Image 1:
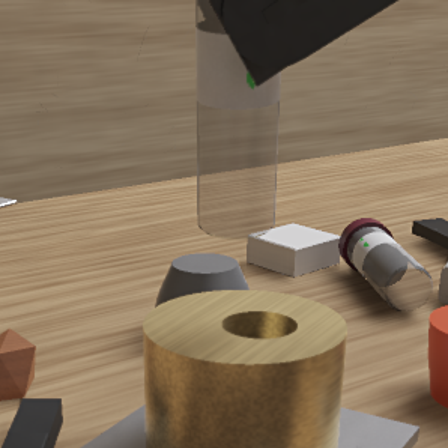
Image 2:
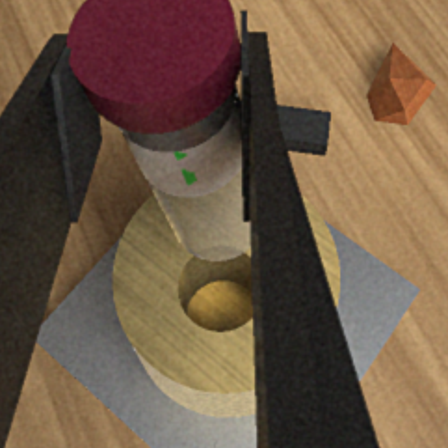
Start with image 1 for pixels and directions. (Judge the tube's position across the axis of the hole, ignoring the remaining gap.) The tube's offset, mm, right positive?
-6.9 mm
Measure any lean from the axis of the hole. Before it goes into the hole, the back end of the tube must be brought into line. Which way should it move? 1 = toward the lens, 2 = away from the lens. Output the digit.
2
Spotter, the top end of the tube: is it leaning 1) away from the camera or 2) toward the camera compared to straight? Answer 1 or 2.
2
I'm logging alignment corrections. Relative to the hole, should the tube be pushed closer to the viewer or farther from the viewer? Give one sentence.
It should be pushed farther from the viewer.
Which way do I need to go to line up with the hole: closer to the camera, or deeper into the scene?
Deeper into the scene.
